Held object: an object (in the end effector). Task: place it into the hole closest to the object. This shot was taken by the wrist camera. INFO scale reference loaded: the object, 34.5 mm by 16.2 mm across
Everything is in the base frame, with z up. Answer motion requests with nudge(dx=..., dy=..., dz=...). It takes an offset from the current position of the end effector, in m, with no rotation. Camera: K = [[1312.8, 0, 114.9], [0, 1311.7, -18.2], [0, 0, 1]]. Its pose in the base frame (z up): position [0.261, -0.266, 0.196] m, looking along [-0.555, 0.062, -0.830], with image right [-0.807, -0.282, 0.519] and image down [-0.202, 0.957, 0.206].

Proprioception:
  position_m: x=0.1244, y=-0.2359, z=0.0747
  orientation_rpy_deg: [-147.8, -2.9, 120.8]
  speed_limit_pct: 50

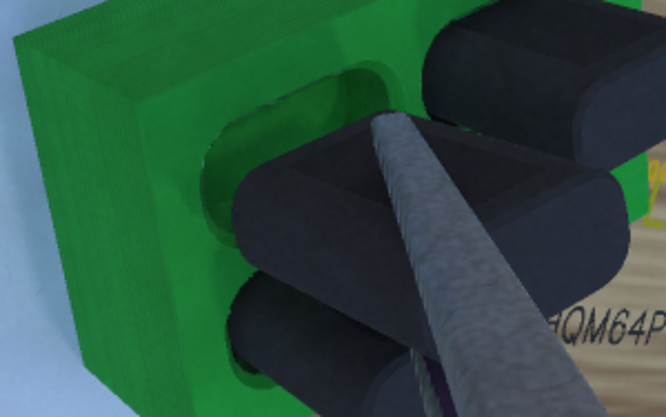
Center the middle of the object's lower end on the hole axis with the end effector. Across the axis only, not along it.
nudge(dx=-0.0039, dy=-0.0025, dz=0.0000)

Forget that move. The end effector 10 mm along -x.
nudge(dx=-0.0100, dy=0.0000, dz=0.0000)
